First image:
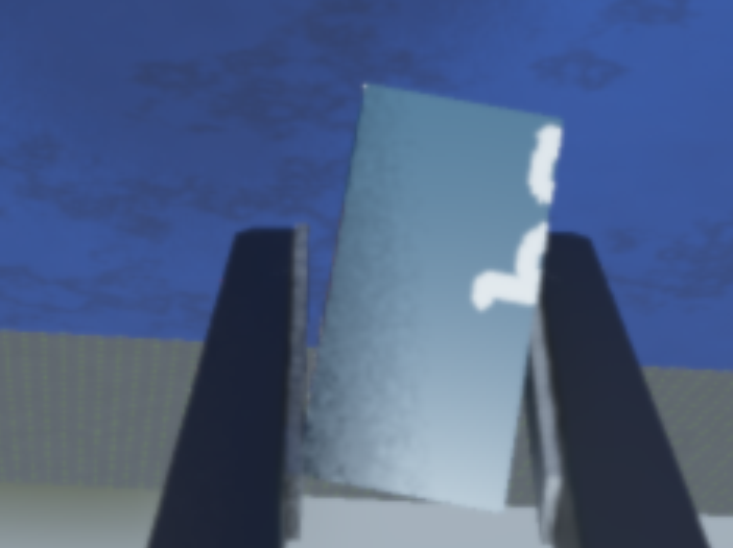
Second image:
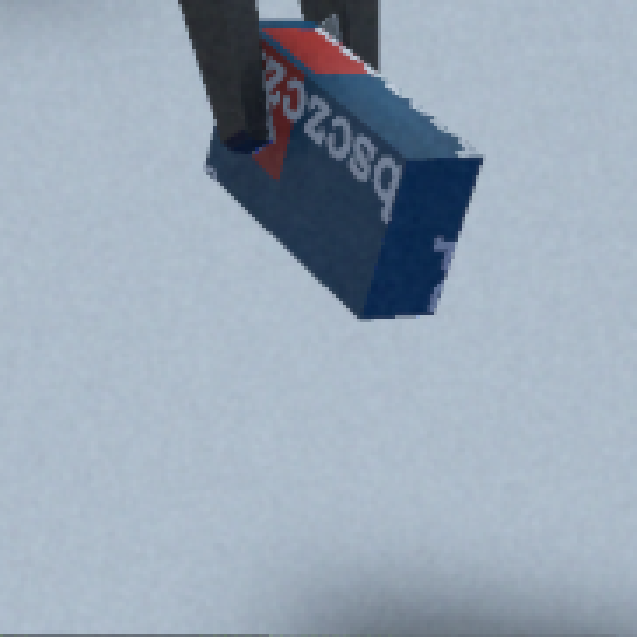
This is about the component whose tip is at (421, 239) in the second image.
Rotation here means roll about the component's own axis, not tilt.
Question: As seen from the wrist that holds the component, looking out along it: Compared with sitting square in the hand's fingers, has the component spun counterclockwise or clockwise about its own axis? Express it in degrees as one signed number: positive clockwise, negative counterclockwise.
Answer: 9
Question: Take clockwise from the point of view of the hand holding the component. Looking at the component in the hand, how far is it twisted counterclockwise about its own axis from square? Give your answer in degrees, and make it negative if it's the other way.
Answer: -9
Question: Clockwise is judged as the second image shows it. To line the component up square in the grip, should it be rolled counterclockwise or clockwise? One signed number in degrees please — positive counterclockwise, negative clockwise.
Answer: -9
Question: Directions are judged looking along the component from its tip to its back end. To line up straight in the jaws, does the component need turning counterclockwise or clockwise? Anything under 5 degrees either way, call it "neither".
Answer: Clockwise
